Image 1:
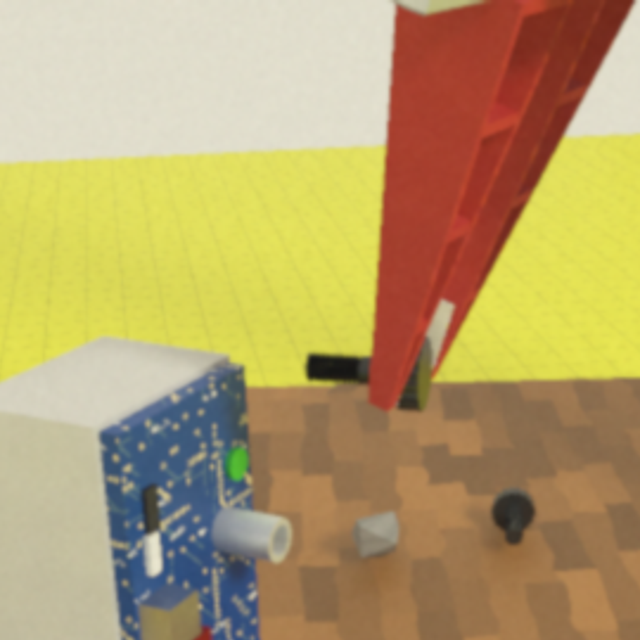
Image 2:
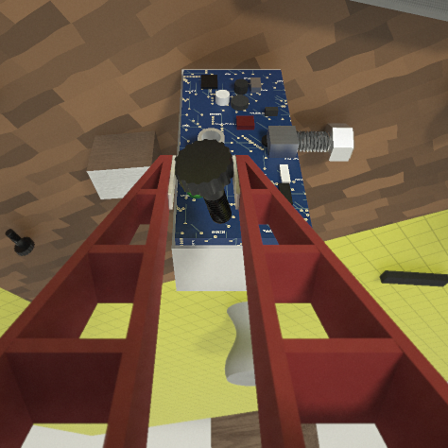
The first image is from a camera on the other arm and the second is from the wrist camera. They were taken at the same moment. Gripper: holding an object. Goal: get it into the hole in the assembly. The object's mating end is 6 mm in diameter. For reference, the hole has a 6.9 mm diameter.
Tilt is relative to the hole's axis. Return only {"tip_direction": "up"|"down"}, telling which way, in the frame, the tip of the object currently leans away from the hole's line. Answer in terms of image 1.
{"tip_direction": "down"}
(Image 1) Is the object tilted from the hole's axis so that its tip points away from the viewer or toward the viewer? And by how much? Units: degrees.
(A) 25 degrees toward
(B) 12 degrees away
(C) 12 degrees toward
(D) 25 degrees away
C
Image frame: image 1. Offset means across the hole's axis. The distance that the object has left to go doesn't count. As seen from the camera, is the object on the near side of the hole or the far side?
near
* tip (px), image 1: (308, 366)
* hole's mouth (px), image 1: (280, 540)
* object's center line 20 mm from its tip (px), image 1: (408, 373)
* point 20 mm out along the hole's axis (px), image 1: (363, 557)
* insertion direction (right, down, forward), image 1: [-0.89, -0.21, 0.41]
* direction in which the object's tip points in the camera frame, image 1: [-0.97, -0.11, 0.21]
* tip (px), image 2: (221, 215)
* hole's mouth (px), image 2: (211, 137)
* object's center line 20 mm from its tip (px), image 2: (205, 169)
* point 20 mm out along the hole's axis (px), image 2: (211, 93)
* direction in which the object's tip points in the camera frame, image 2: [0.23, 0.64, 0.73]
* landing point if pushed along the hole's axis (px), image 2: (220, 233)
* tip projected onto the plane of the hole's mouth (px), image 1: (265, 360)
